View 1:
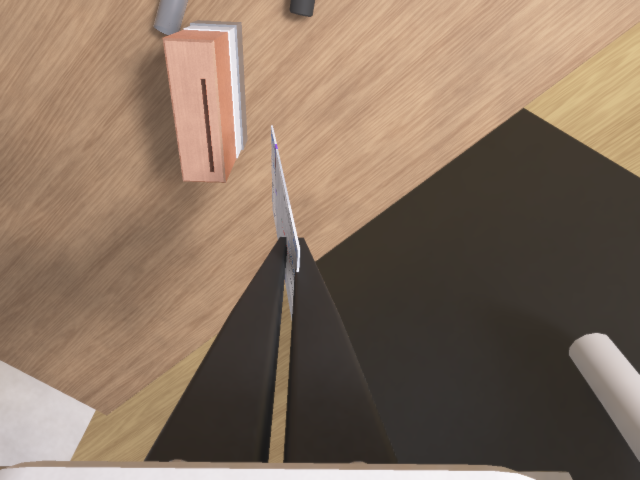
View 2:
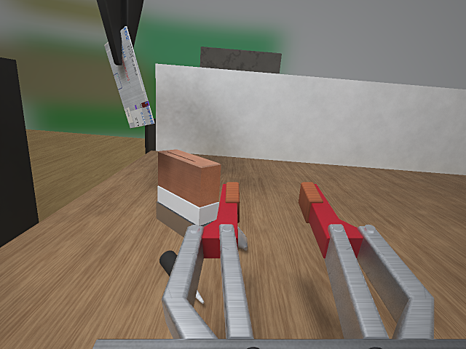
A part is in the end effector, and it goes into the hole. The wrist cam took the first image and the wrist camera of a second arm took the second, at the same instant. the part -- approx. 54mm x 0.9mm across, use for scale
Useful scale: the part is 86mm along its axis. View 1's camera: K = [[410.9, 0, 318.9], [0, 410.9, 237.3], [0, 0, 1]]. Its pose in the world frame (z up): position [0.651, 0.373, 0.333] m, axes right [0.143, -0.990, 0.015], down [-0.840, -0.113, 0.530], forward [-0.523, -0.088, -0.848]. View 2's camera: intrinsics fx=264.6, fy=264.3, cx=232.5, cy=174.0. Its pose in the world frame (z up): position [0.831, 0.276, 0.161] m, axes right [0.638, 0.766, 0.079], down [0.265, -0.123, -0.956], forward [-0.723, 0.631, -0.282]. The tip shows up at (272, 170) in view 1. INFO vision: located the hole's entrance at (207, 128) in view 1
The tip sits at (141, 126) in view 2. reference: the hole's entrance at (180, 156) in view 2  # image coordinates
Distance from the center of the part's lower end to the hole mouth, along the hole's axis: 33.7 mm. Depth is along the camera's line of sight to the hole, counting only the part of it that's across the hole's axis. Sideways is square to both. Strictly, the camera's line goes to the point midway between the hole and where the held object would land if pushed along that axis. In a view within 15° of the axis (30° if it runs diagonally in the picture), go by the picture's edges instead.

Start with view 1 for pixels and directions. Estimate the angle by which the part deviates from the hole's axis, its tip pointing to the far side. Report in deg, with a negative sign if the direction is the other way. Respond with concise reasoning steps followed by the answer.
Tip at (272, 170)
50 mm back along its center line: (284, 234)
If it were straight, that would be at (263, 214)
The difference has a component of 11.3 px to the far side
At about 1.95 px/mm, that's 11.3 / 1.95 = 5.8 mm
Its rear end leans asin(5.8 / 50) = 7° that way, so its tip points to the near side
Answer: -7
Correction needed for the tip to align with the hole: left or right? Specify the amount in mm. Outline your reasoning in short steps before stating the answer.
Tip at (272, 170), hole at (207, 128)
Gap along the axis ≈ 33.7 mm
Pushed straight in, it lands at (276, 148)
Its miss has a component of 71.6 px right
Scale that way ≈ 1.72 px/mm
Offset = 71.6 / 1.72 = 41.6 mm
Answer: 41.6 mm left
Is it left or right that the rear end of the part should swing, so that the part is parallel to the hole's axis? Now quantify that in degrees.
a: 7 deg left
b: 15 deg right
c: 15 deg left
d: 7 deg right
c
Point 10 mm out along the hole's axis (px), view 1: (204, 133)
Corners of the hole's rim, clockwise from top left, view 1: (200, 79), (205, 79), (214, 172), (210, 172)
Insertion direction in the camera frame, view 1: [-0.01, -0.53, 0.85]
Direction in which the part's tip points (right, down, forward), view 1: [-0.19, -0.70, 0.69]
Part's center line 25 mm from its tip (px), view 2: (134, 101)
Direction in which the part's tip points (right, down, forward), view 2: [0.21, 0.94, 0.26]
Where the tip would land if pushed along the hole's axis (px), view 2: (142, 157)
